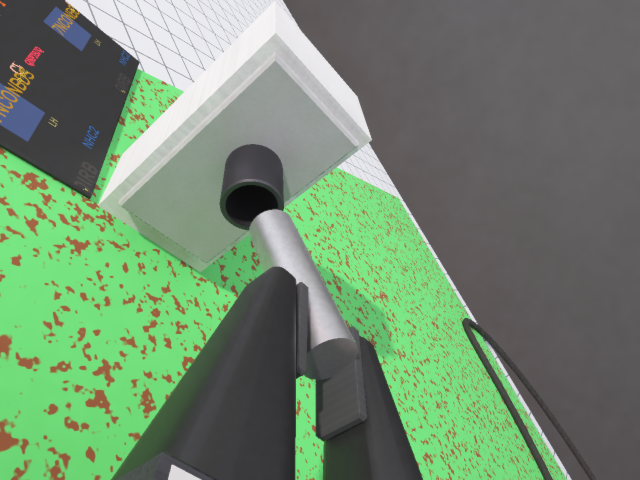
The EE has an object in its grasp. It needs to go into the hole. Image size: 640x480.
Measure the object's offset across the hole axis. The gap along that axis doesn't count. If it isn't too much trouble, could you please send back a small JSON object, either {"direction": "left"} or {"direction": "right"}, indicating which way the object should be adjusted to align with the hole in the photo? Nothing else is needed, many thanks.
{"direction": "left"}
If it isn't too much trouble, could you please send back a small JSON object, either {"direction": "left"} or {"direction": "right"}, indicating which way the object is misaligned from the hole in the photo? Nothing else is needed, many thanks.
{"direction": "right"}
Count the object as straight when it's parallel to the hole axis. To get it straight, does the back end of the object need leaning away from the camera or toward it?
Away from the camera
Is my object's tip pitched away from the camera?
Yes.
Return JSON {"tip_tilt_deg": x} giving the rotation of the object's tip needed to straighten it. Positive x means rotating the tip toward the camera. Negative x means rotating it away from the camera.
{"tip_tilt_deg": 3}
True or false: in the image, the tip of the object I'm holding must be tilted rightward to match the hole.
True
